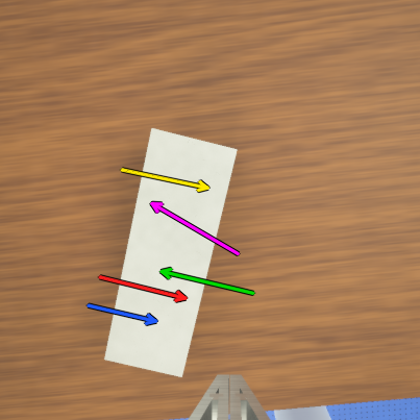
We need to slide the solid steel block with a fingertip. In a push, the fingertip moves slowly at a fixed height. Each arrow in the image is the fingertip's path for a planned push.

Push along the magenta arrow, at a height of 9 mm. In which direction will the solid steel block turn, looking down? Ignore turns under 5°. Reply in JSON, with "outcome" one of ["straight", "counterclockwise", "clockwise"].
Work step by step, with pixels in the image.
The push goes from [237, 253] to [152, 203].
In the image, it goes mostly left.
The center of mass is at [174, 251]. Projected to the push's height, it's at [177, 246].
The push's line passes above the center of mass.
Pushing left, above the center of mass, turns it counterclockwise.
Answer: {"outcome": "counterclockwise"}
